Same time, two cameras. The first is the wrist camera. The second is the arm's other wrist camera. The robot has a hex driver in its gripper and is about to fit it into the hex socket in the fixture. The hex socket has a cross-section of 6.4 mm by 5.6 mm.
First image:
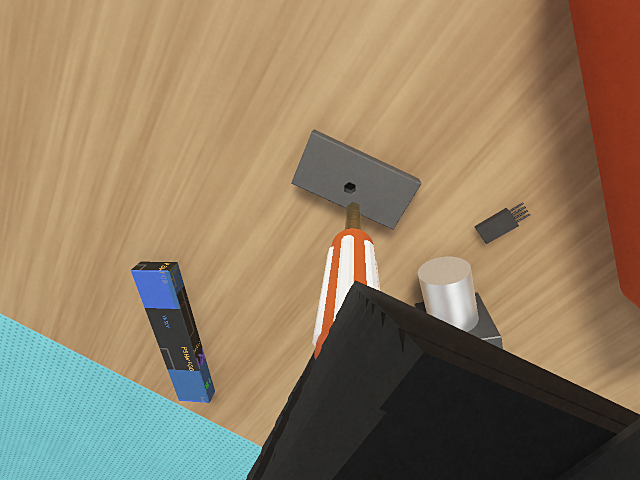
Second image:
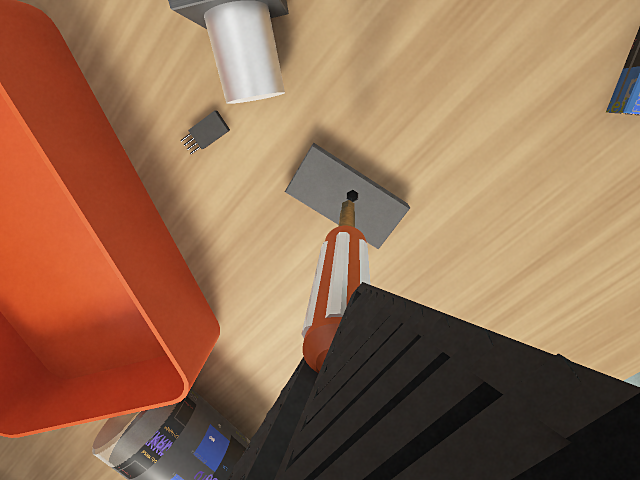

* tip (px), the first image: [353, 208]
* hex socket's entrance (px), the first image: [349, 188]
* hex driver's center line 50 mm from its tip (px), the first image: [352, 261]
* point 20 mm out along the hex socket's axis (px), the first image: [348, 202]
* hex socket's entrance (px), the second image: [352, 195]
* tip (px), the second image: [348, 206]
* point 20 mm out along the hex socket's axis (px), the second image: [353, 207]
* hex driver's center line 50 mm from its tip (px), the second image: [344, 258]
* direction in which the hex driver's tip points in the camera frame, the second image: [0.10, -0.41, 0.91]
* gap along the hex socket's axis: 24.1 mm
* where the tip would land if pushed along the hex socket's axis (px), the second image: [347, 192]
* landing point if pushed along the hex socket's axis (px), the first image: [354, 191]
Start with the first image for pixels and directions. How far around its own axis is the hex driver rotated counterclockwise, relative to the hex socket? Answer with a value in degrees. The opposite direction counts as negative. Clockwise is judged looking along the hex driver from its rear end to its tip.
0
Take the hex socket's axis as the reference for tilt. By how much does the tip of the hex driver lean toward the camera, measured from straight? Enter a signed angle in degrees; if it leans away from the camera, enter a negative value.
-2°
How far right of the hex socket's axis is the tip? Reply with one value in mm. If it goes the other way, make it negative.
2.6
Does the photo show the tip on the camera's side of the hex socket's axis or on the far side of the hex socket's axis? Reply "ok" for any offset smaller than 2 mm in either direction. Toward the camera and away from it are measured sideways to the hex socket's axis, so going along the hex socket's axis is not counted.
ok
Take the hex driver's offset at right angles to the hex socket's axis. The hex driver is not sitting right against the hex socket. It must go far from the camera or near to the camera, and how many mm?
Near to the camera, by 1.1 mm.
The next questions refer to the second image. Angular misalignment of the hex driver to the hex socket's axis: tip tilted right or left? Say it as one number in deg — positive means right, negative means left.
1
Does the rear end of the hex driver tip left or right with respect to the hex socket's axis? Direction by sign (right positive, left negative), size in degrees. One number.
-1
